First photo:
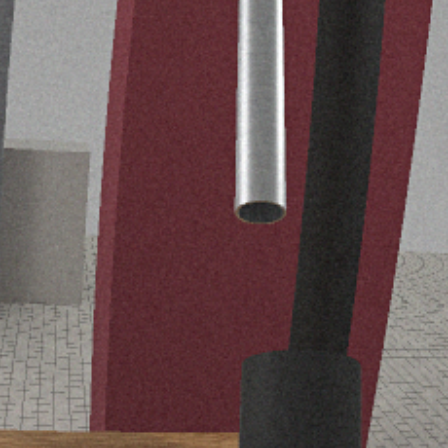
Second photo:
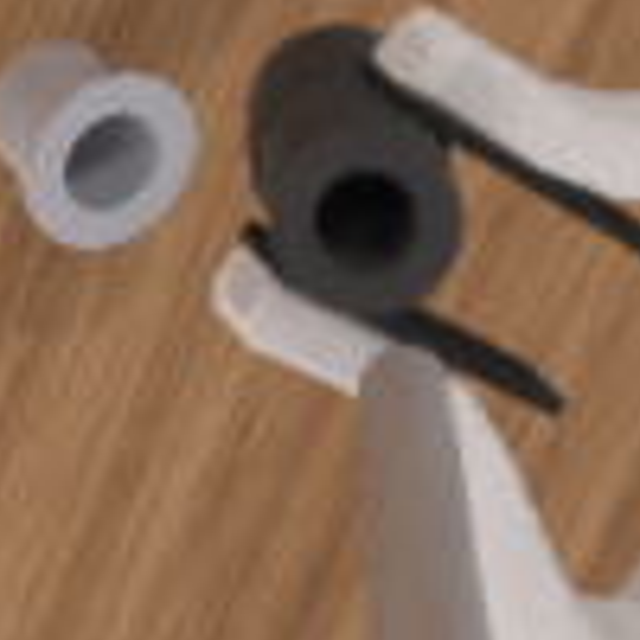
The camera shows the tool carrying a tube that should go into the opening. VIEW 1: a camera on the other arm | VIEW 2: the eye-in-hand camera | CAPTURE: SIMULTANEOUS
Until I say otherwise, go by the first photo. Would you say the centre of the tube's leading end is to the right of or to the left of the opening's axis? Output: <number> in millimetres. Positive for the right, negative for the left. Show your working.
Tip at (260, 212), opening at (301, 366)
Gap along the axis ≈ 18.5 mm
Pushed straight in, it lands at (256, 349)
Its miss has a component of 45.6 px to the left
Scale that way ≈ 7.95 px/mm
Offset = 45.6 / 7.95 = 5.7 mm
Answer: -5.7
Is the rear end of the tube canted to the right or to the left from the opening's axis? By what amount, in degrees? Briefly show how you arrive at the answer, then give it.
Tip at (260, 212)
30 mm back along its center line: (260, 35)
If it were straight, that would be at (267, 33)
The difference has a component of 6.6 px to the left
At about 6.71 px/mm, that's 6.6 / 6.71 = 1.0 mm
Its rear end leans asin(1.0 / 30) = 2° that way, so its tip points to the right
Answer: Left, 2°
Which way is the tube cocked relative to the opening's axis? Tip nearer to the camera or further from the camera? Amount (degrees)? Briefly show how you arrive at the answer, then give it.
Tip at (260, 212)
30 mm back along its center line: (260, 35)
If it were straight, that would be at (267, 33)
The difference has a component of 2.4 px further from the camera
At about 4.19 px/mm, that's 2.4 / 4.19 = 0.6 mm
Its rear end leans asin(0.6 / 30) = 1° that way, so its tip points nearer to the camera
Answer: Nearer, 1°
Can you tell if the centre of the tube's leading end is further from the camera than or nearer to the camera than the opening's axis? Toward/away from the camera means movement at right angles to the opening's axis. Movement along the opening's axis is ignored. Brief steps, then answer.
Tip at (260, 212), opening at (301, 366)
Gap along the axis ≈ 18.5 mm
Pushed straight in, it lands at (256, 349)
Its miss has a component of 15.6 px nearer to the camera
Scale that way ≈ 2.17 px/mm
Offset = 15.6 / 2.17 = 7.2 mm
Answer: Nearer
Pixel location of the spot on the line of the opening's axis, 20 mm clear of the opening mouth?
(303, 227)
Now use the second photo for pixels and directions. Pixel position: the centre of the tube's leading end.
(404, 390)
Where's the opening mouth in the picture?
(366, 222)
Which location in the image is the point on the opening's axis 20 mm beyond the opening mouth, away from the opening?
(379, 273)
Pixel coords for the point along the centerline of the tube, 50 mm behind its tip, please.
(428, 628)
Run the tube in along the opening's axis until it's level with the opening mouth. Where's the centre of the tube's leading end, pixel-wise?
(389, 333)
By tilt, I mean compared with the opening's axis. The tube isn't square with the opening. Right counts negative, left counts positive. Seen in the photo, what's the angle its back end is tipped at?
2°
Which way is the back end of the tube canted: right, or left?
It's canted left.
